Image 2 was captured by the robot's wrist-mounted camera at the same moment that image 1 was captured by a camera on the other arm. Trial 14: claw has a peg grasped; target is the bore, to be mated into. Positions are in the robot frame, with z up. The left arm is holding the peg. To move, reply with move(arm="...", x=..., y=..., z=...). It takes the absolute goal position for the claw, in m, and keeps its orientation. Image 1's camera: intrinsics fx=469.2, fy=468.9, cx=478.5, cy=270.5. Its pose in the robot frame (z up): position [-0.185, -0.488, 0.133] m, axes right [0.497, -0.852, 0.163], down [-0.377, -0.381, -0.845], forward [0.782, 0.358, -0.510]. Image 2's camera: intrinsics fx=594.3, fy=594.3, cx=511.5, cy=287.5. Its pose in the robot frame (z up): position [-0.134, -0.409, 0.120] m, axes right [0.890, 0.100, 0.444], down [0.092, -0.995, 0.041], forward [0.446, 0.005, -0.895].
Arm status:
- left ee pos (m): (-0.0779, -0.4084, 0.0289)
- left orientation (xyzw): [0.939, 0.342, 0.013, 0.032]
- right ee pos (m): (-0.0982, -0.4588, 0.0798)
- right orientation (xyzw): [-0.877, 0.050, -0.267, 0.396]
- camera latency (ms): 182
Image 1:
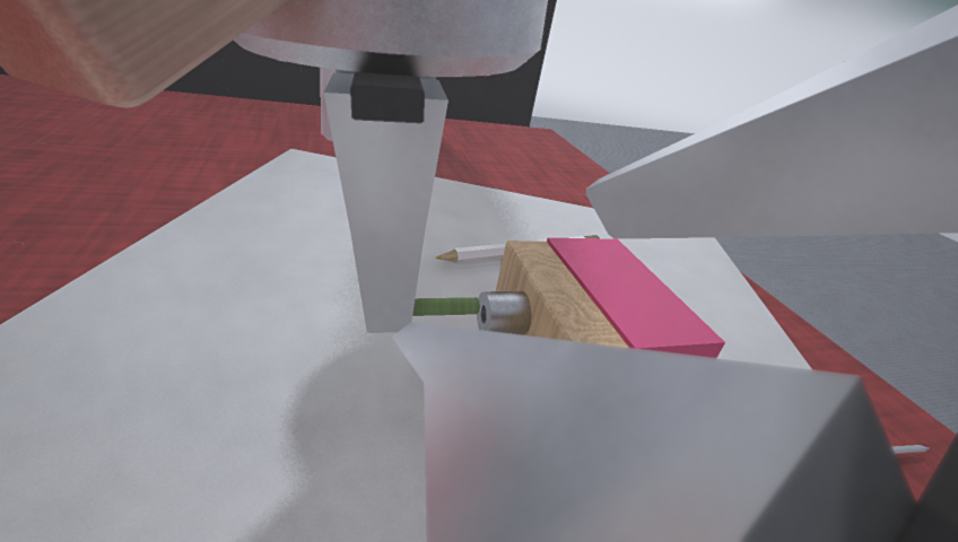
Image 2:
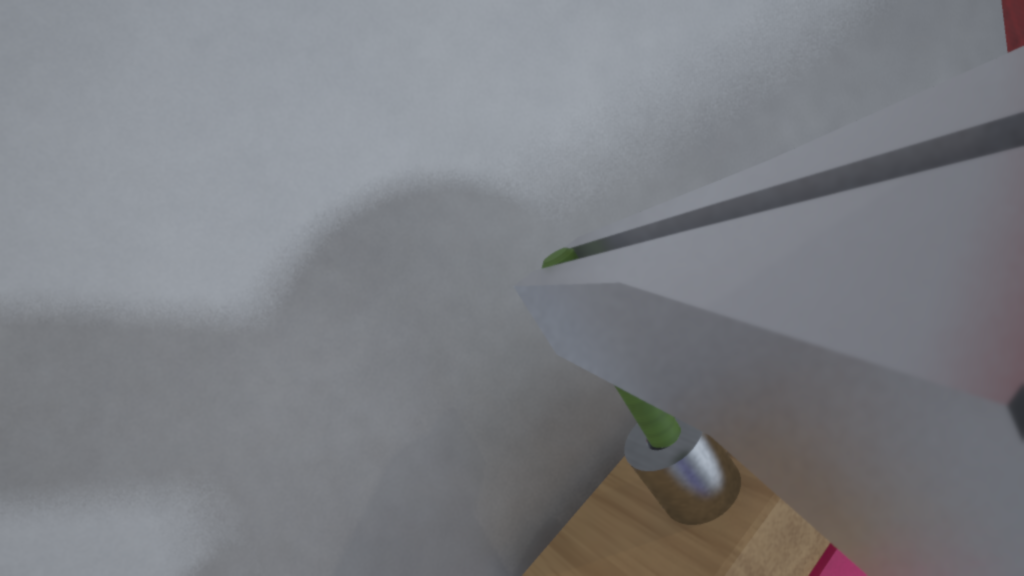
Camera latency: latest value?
182 ms
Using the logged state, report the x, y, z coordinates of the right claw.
(-0.0982, -0.4588, 0.0798)
